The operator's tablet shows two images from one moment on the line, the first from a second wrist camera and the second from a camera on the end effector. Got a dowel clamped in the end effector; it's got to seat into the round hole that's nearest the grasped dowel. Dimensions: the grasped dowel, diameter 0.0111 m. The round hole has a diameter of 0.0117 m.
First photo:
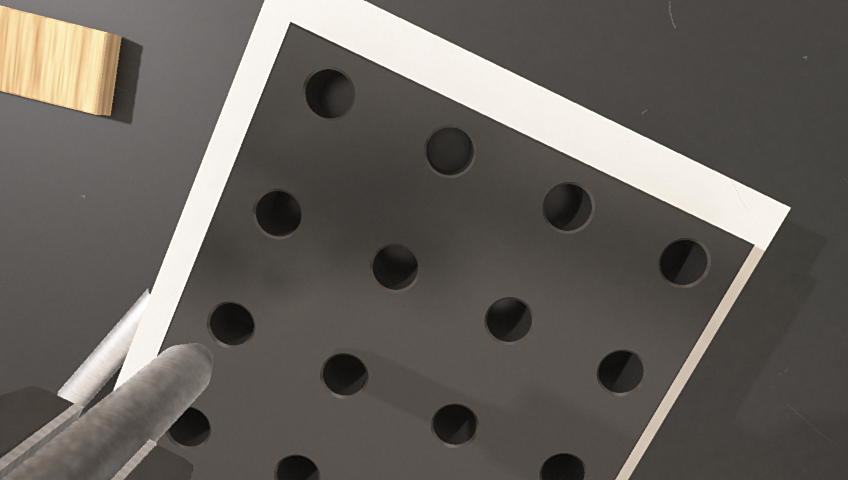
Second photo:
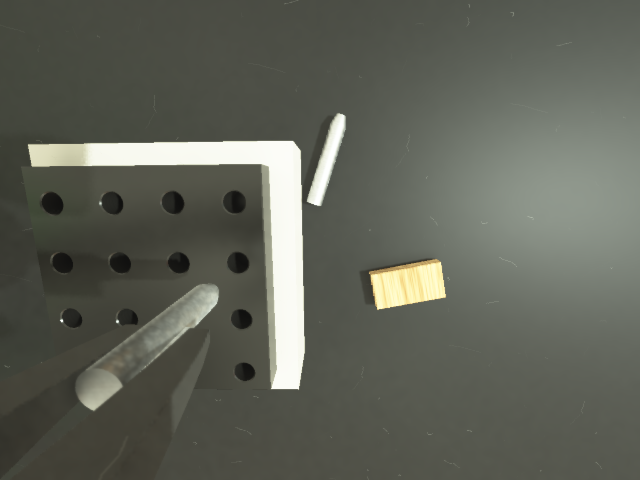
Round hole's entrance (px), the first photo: x=231, y=325
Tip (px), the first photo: x=197, y=358
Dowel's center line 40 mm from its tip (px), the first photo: x=85, y=462
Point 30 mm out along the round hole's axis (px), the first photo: x=181, y=371
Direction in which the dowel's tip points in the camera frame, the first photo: [0.03, -0.18, 0.98]
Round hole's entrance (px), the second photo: x=237, y=263
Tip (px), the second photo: x=211, y=291
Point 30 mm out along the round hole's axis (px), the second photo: x=215, y=280
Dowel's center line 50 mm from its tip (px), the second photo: x=135, y=358
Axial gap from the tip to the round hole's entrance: 30.6 mm
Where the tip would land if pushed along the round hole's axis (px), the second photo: x=234, y=271
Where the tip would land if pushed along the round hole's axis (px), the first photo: x=244, y=314
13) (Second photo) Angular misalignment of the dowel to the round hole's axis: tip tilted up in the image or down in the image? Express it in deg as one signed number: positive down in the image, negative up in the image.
-0.4
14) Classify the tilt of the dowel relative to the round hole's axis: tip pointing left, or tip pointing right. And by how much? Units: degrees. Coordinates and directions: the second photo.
Left, 0.1 deg
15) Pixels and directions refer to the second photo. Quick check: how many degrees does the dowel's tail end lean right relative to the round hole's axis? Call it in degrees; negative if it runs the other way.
0.1
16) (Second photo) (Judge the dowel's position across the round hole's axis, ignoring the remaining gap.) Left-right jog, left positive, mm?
-2.1 mm
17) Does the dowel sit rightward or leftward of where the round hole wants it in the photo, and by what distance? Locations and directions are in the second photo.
Leftward, 2.1 mm
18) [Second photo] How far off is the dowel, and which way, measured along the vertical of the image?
4.5 mm toward the bottom
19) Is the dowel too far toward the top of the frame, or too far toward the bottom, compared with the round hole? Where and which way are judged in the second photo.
Too far toward the bottom
